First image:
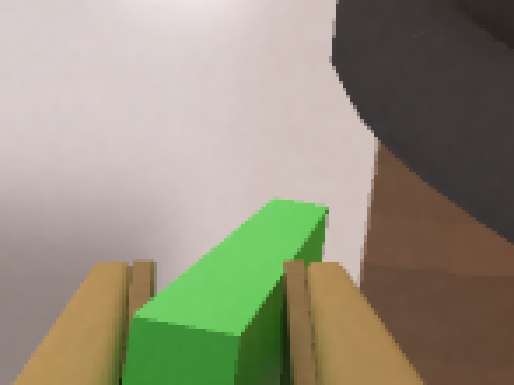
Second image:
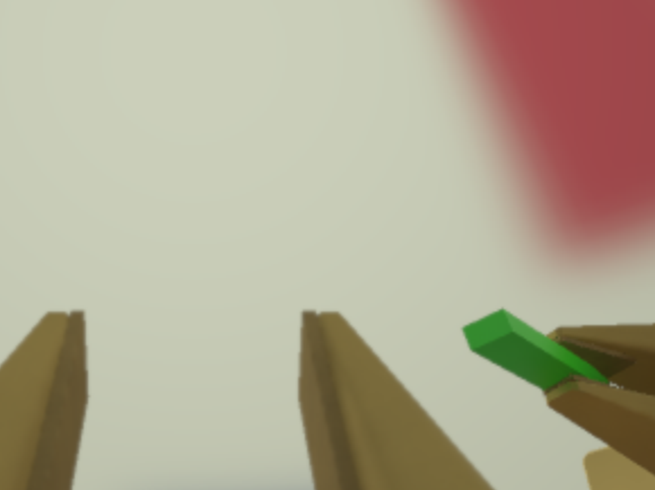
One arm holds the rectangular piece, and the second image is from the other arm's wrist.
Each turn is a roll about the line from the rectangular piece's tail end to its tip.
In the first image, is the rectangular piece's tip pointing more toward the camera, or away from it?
away
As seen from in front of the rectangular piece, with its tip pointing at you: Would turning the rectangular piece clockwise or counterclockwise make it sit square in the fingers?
clockwise
